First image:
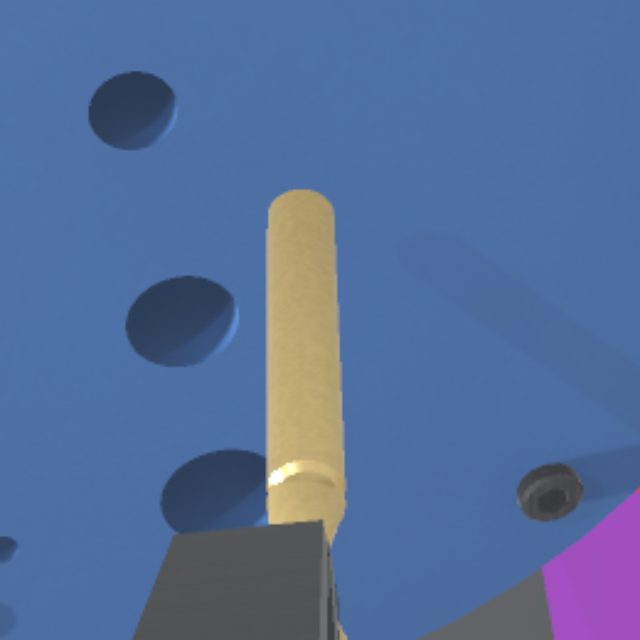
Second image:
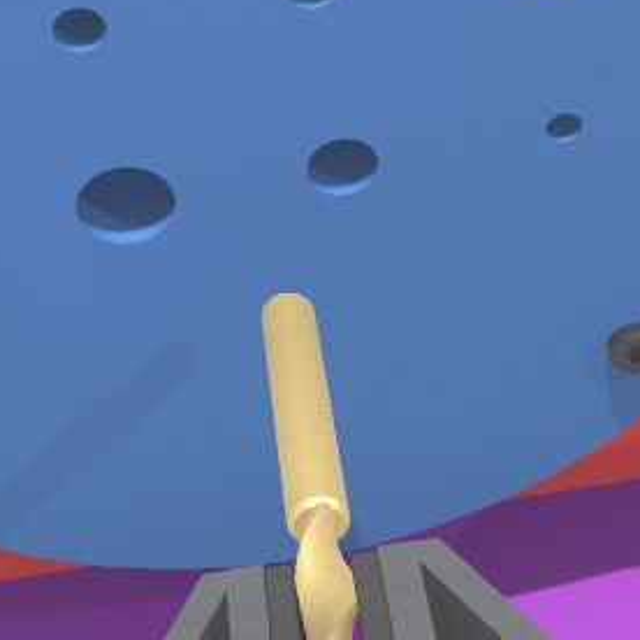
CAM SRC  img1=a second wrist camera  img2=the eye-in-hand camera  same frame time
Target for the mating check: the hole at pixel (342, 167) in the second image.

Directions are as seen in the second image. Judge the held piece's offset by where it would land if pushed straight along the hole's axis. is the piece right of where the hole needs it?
no
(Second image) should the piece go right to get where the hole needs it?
yes
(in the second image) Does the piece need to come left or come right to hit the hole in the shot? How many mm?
Right, 7.1 mm
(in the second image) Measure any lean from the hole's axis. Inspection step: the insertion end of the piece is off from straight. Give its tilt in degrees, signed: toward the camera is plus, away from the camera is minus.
-10°
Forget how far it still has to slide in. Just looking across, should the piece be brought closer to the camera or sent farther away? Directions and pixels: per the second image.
closer
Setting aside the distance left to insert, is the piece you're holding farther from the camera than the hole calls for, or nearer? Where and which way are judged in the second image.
Farther
